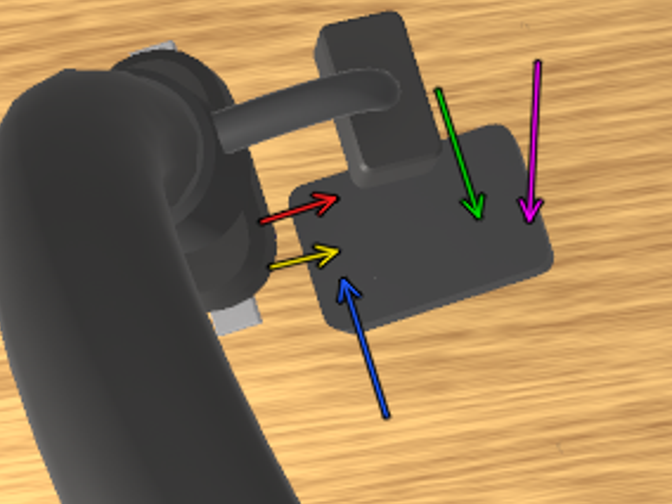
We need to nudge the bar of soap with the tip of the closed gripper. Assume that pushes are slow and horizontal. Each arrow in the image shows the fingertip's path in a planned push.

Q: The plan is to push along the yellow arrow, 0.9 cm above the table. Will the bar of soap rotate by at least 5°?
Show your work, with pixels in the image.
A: The push goes from (270, 267) to (336, 251).
In the image, it goes mostly right.
The center of mass is at (423, 230).
The push's line passes through the center of mass.
Pushing right, through the center of mass, slides it with almost no turn.
Answer: No
